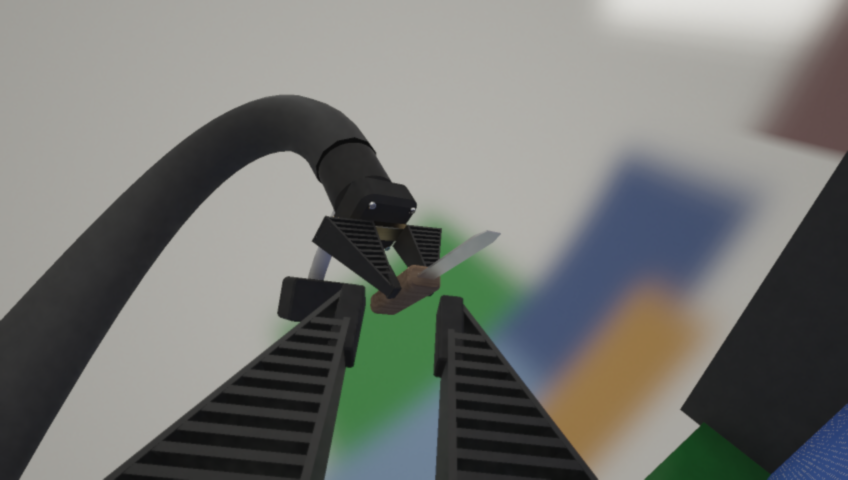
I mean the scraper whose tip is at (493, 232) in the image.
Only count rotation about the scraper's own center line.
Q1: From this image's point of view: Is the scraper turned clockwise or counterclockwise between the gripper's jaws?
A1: Clockwise
